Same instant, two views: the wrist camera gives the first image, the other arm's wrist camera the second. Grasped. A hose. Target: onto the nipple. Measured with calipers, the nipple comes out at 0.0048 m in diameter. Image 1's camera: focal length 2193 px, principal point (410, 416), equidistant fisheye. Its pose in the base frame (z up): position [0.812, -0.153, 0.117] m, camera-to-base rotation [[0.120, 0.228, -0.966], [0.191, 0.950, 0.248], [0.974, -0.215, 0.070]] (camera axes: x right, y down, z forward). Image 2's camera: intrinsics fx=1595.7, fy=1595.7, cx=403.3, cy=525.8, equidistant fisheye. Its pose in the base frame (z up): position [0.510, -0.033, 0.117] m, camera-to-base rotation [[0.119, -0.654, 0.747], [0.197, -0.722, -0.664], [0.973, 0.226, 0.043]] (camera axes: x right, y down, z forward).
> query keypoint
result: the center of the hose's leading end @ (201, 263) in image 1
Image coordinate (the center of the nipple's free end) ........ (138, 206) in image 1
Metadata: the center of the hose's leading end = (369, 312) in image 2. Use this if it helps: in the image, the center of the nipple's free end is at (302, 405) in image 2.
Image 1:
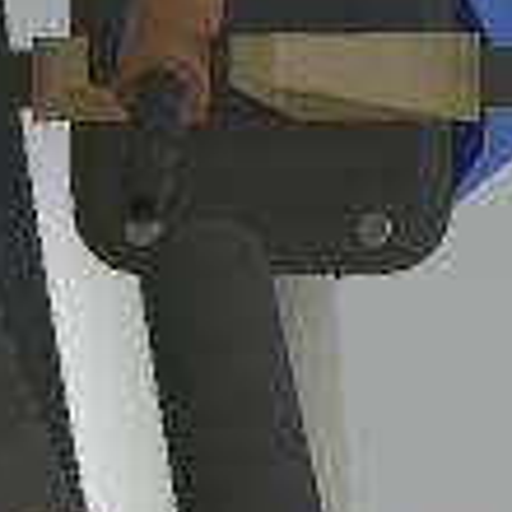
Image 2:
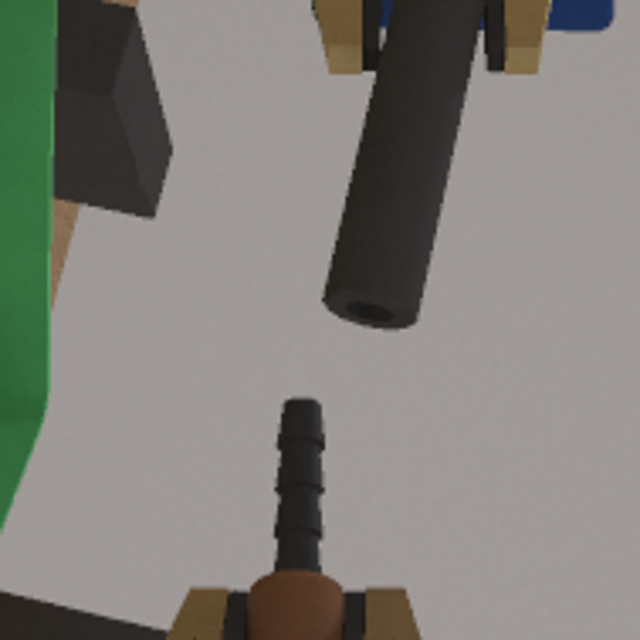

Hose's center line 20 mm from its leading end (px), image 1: (239, 459)
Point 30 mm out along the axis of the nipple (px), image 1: (97, 443)
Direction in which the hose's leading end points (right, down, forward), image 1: [-0.20, -0.74, 0.64]
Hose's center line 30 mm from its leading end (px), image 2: (426, 61)
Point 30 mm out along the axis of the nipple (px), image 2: (310, 154)
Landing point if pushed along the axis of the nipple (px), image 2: (368, 419)
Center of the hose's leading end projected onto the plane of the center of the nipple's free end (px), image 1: (213, 174)
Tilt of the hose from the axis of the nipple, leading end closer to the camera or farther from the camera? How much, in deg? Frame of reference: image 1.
Closer, 7°
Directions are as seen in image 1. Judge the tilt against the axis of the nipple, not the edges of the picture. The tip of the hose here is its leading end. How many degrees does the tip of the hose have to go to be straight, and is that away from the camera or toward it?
7°, away from the camera
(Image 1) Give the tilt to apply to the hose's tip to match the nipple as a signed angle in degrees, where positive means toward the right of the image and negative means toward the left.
+13°
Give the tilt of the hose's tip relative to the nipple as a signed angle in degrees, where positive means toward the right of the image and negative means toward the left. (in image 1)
-13°
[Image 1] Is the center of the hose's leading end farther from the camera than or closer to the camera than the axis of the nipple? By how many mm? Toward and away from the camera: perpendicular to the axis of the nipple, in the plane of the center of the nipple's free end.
Closer, 4 mm
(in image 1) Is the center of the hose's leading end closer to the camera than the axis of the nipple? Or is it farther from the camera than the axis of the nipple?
Closer
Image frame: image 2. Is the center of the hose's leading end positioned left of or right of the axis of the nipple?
Right
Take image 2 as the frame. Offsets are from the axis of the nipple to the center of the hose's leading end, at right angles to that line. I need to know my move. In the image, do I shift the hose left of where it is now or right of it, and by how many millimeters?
Left of it, 7 mm
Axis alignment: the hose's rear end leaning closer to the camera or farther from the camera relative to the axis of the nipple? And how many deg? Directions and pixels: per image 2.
Closer, 10°
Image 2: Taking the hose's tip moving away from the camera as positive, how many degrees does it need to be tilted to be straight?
-10°
